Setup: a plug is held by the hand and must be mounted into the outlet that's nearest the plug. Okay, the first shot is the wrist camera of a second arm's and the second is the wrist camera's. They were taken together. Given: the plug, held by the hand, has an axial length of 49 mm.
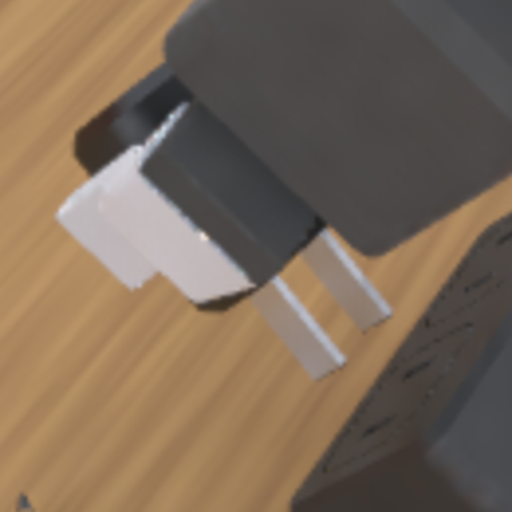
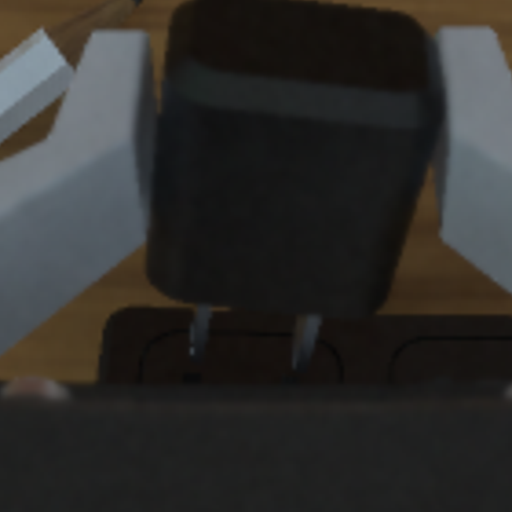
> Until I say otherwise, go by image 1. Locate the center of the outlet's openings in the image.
[398, 397]

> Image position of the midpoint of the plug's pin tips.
[355, 347]

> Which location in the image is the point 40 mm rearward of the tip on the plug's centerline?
[179, 128]

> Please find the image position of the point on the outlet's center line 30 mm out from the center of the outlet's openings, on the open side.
[255, 245]

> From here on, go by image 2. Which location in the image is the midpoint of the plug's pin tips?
[248, 350]

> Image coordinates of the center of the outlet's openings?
[240, 396]

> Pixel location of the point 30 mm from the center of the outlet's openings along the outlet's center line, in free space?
[243, 239]

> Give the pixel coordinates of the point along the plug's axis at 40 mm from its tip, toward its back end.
[297, 107]

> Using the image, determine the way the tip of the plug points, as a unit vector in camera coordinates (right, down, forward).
[-0.15, 0.79, 0.60]

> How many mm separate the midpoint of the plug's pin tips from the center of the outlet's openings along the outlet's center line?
9 mm

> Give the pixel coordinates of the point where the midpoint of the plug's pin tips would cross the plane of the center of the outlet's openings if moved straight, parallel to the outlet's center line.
[247, 393]

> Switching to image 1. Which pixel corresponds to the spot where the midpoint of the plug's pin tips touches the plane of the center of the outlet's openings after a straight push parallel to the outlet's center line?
[399, 394]

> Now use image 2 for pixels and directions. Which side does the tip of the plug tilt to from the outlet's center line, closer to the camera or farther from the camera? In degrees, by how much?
0°

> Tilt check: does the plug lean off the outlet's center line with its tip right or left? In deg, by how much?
Left, 6°

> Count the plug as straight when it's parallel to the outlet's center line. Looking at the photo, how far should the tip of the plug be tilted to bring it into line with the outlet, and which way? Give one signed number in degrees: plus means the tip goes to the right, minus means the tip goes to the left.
6°
